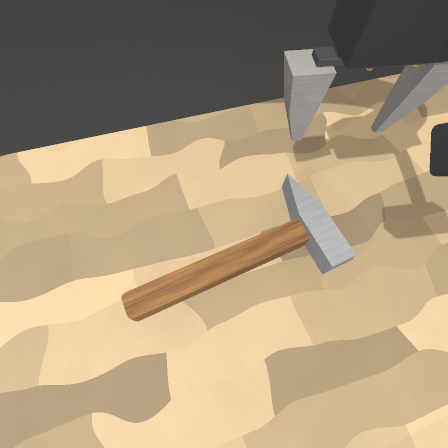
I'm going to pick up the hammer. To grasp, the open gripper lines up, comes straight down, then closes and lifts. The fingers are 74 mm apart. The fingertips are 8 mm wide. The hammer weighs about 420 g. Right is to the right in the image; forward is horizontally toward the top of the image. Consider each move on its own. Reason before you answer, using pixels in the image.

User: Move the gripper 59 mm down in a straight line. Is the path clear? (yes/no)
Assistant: Path of the gripper's tip: [336, 133] to [316, 169]
Height above the table: 46 mm to -13 mm
After 47 mm, a finger hits the table at [282, 164].
Answer: no

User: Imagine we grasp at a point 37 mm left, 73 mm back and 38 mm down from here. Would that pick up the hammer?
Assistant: Open fingertips: [259, 223] and [331, 213]
Their height above the table: 8 mm
Way in: clear.
The fingers overlap it by 17 mm from their tips.
Width at the pads: 26 mm
Once gripped, the pads press on it about 10° from head-on.
Weight: about 420 g
Center of mass: [306, 232], 18 mm horizontally from the middle of where it's gripped
The pads can hold that.
Answer: Yes.
